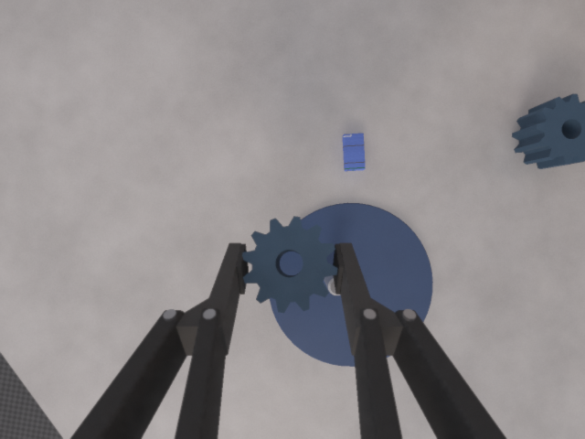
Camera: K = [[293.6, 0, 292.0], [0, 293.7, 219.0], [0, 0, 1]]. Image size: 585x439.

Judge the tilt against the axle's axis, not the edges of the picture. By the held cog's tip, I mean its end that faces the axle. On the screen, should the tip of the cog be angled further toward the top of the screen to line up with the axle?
Yes

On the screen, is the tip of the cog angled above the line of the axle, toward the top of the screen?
No

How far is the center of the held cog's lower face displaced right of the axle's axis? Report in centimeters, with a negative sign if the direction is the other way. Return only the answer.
-2.89

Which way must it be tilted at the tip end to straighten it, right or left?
left

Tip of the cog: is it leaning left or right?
Right.

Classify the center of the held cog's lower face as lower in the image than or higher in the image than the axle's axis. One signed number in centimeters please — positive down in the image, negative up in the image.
-1.86

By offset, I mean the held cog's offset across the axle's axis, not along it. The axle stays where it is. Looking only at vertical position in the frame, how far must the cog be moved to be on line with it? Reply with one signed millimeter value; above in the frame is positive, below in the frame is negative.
-18.6 mm

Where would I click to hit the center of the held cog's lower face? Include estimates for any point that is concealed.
[291, 263]

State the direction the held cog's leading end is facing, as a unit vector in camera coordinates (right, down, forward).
[0.05, 0.15, 0.99]

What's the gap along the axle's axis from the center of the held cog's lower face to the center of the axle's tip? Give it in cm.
2.07 cm

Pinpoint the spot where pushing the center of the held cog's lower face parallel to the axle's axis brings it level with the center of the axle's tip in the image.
[291, 257]

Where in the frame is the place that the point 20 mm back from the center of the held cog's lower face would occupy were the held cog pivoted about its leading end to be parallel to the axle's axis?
[291, 270]
